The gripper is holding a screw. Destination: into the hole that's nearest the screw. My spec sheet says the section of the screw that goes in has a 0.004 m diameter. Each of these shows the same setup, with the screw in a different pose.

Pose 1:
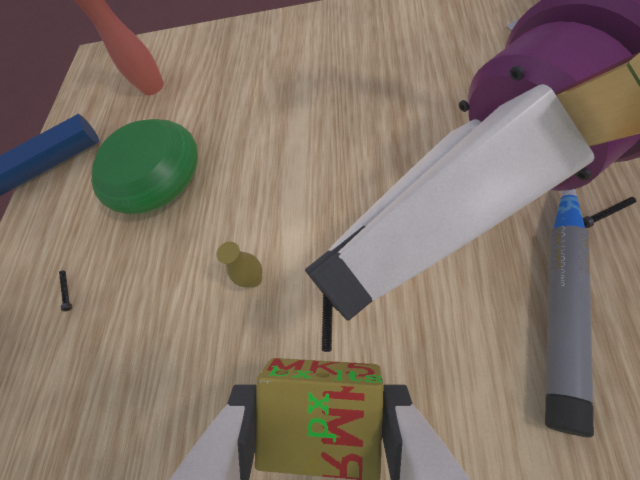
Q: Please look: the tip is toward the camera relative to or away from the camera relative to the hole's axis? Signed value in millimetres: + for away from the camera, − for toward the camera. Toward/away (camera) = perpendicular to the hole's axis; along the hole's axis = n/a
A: -2.6

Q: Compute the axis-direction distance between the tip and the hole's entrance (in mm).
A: 10.0 mm

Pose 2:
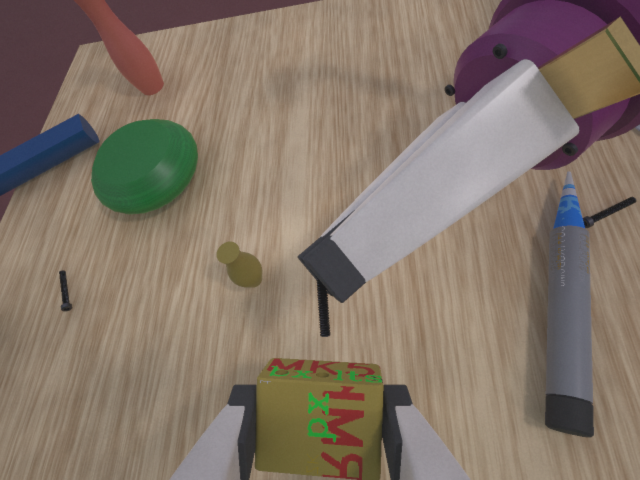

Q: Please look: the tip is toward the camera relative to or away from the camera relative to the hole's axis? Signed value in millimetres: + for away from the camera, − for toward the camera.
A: -3.6

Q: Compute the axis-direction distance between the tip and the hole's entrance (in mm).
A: 15.6 mm

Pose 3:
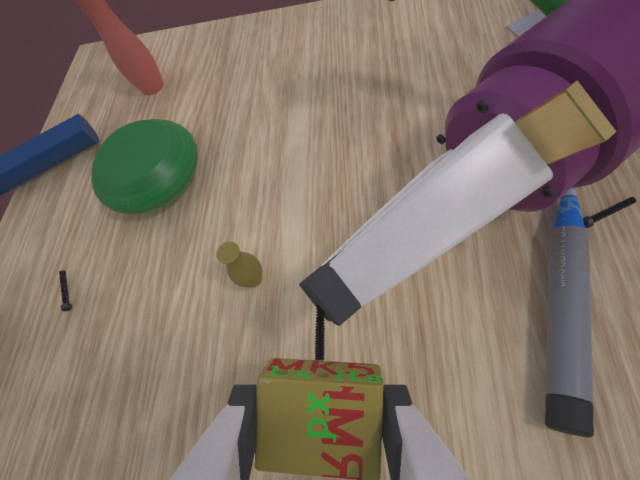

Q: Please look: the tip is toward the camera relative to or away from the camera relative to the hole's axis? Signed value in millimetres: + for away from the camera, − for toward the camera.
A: 2.9

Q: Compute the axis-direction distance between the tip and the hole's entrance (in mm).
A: 4.7 mm
